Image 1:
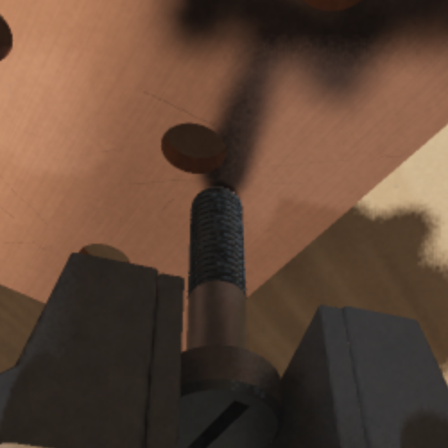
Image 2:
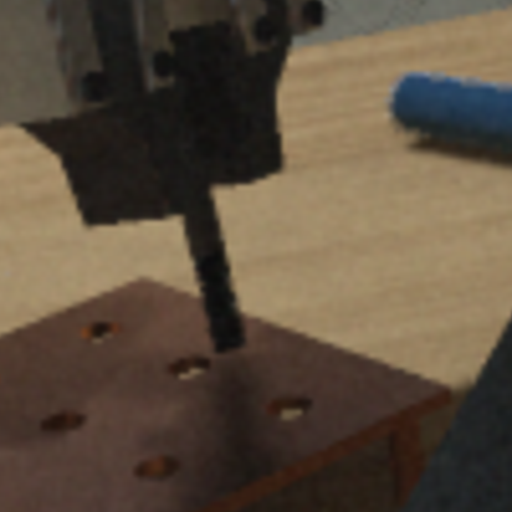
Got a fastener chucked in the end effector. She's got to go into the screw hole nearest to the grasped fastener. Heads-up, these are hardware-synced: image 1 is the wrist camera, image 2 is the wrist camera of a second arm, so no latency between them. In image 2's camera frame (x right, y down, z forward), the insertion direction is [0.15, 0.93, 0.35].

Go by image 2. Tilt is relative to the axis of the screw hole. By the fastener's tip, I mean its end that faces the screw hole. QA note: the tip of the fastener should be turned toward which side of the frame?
Left
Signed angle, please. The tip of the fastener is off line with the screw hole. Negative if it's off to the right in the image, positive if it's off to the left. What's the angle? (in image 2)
-5°
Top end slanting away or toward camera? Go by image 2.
away
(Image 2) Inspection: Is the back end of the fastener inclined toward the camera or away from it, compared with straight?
The back end is inclined 11° away from the camera.
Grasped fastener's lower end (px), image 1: x=216, y=206
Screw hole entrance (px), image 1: x=193, y=149
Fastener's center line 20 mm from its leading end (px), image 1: x=217, y=334
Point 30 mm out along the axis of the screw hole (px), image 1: x=139, y=384
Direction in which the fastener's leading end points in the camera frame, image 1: [0.00, -0.70, 0.72]
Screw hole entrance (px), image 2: x=189, y=366
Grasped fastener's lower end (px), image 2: x=230, y=347
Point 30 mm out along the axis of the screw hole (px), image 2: x=161, y=190
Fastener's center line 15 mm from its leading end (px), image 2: x=209, y=257
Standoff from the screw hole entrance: 2.2 mm
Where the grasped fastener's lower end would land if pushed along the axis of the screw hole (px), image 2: x=232, y=359
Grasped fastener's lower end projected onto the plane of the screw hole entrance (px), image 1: x=219, y=193
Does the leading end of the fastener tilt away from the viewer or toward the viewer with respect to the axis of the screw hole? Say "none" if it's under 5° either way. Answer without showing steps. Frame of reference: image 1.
Away
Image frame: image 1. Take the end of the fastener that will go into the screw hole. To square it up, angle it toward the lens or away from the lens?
Toward the lens
